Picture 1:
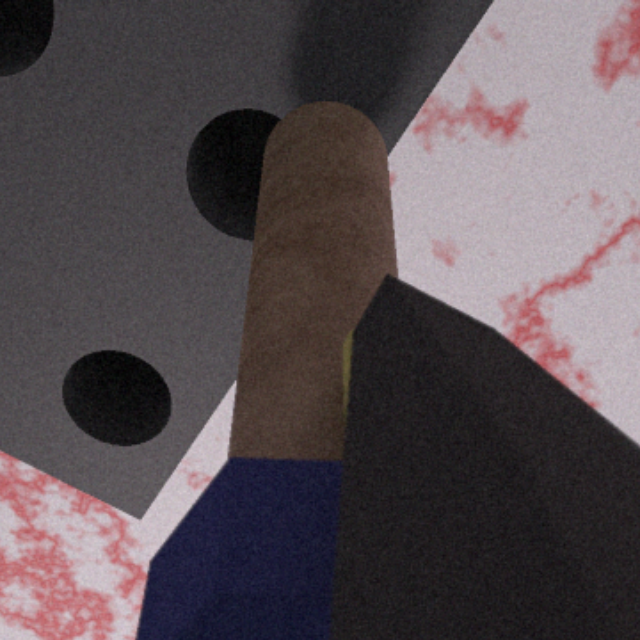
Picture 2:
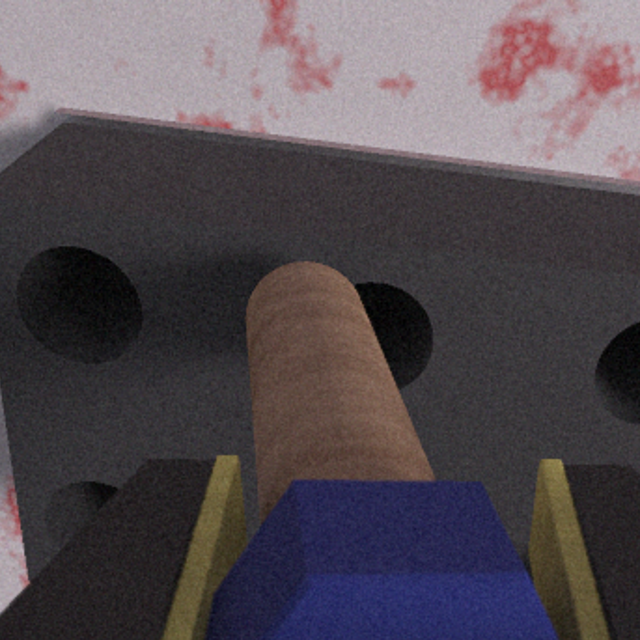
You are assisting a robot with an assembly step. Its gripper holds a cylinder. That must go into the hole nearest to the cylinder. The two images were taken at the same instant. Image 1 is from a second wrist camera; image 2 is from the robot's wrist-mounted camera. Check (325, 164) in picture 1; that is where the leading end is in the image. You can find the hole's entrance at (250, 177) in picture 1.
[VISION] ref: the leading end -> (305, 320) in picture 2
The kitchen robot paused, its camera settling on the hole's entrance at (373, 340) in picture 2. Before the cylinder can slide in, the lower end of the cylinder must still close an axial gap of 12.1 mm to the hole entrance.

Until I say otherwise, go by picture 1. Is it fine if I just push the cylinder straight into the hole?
Not yet. Tilt the cylinder's back end 10 deg up in the image, pivoting on its leading end. Move the cylinder 13 mm left and 5 mm down in the image. Then push it straight in.
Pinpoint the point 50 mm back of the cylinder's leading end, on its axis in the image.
(322, 369)
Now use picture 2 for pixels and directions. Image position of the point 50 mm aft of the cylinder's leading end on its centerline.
(339, 464)
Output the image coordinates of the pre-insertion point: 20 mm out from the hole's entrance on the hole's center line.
(370, 394)
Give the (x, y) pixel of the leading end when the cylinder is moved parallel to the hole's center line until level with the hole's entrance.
(311, 291)
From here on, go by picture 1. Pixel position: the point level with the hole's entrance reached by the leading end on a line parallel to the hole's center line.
(326, 144)
